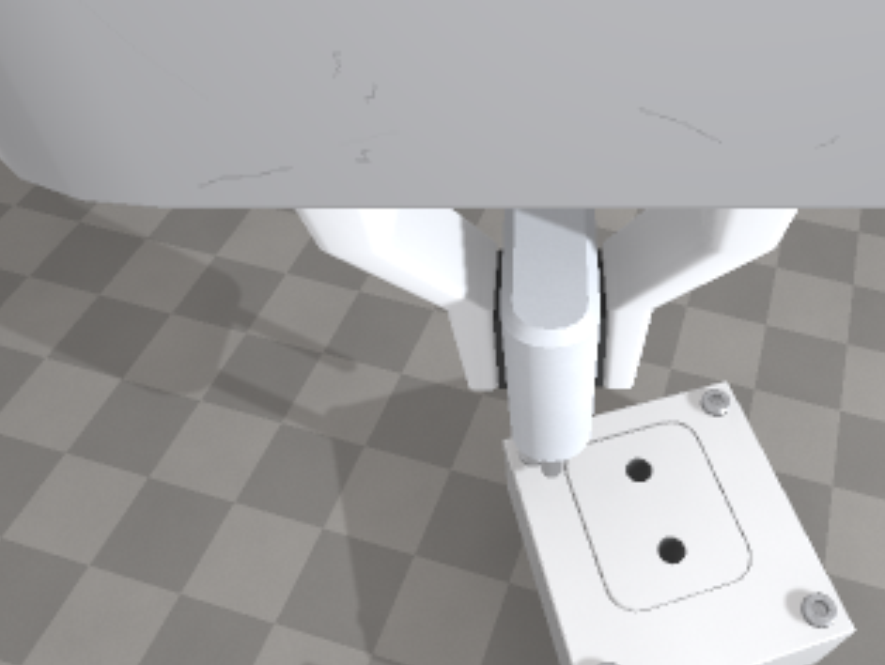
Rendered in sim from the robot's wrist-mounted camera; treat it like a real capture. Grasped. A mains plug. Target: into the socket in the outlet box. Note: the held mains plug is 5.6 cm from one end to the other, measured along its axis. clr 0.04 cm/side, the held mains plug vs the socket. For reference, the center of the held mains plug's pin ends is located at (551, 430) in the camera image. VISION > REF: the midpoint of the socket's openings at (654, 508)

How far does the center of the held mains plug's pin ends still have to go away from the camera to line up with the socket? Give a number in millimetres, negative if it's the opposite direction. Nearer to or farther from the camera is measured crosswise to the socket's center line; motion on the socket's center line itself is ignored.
-13
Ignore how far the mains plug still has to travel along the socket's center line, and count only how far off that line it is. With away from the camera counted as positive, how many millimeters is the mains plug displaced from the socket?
13 mm
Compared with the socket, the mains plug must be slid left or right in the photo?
Right
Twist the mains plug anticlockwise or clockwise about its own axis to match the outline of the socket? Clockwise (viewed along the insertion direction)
anticlockwise
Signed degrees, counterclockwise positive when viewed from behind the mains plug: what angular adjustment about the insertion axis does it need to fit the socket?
+16.4
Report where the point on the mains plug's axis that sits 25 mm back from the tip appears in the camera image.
(550, 363)
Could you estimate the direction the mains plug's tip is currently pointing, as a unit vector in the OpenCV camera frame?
[-0.02, 0.57, 0.82]
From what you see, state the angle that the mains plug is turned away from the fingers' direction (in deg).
8.8
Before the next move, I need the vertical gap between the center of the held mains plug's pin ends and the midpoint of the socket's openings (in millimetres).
4
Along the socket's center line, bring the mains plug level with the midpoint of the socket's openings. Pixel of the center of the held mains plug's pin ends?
(551, 439)
